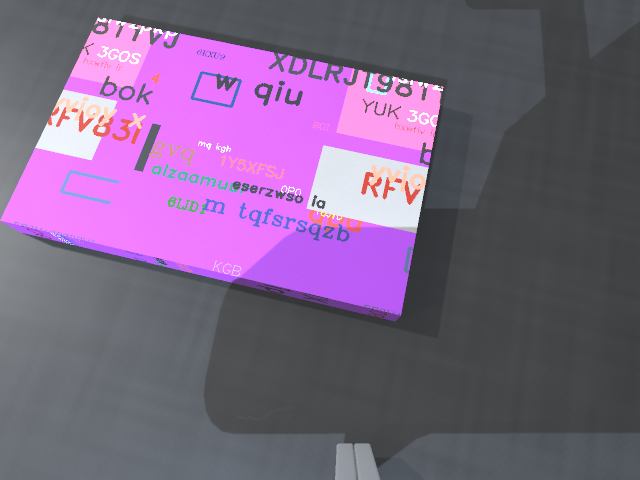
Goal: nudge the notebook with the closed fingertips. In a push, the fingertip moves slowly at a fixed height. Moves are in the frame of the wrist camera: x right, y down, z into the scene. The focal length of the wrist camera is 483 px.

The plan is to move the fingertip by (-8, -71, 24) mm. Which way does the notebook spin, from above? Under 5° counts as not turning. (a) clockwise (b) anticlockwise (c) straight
b
